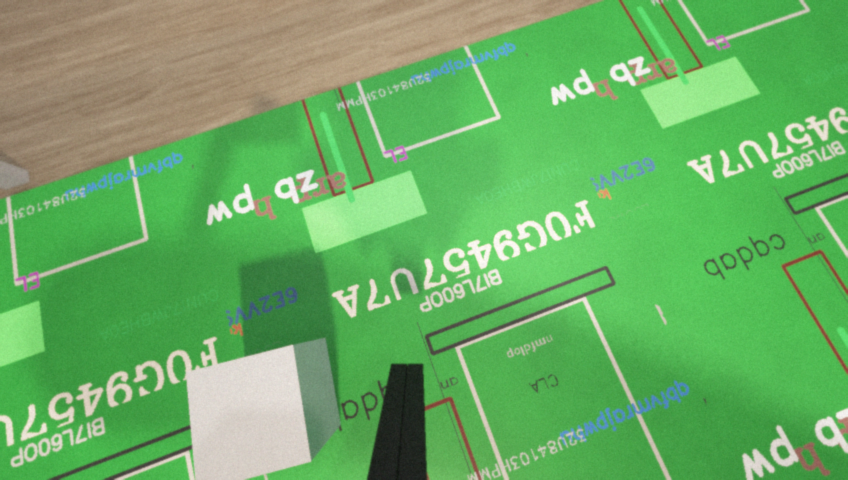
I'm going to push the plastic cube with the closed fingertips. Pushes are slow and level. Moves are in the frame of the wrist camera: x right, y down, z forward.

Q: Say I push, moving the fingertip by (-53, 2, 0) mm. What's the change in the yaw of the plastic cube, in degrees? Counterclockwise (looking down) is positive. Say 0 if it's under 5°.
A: 6

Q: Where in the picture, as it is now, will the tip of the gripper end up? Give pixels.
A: (290, 377)

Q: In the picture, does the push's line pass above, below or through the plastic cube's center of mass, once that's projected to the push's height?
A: Above it

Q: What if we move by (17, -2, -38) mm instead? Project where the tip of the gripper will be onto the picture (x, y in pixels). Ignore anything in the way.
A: (452, 410)

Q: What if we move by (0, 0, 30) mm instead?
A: (410, 350)

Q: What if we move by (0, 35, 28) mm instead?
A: (409, 418)

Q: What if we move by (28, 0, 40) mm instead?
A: (460, 344)

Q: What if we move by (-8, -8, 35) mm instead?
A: (395, 332)
